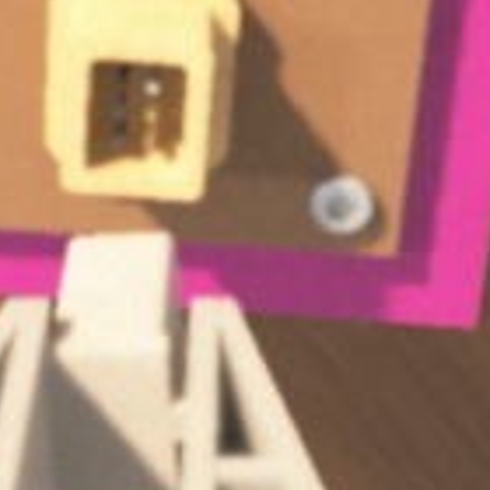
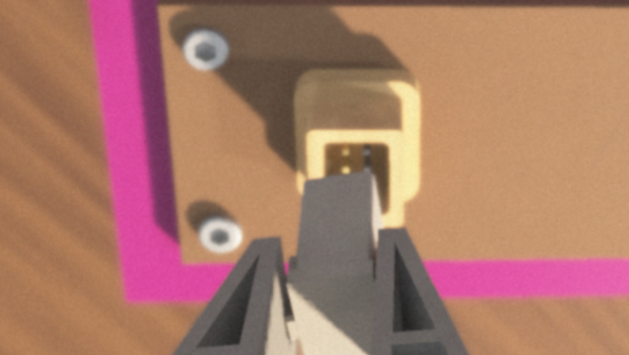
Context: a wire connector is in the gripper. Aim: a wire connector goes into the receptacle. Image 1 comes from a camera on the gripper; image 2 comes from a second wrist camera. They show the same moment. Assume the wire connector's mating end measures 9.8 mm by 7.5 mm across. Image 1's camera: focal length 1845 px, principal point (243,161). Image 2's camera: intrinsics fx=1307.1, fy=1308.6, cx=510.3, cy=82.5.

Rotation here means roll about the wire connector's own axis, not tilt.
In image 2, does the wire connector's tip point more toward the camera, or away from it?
away
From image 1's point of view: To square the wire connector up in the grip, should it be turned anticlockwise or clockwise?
clockwise
